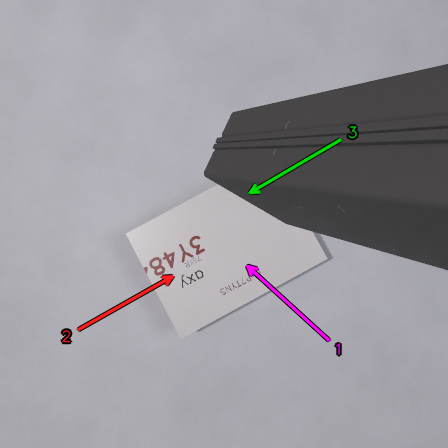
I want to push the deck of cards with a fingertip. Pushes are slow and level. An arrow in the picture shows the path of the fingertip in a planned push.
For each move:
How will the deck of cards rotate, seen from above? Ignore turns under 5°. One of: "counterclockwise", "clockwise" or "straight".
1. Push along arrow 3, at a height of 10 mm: counterclockwise
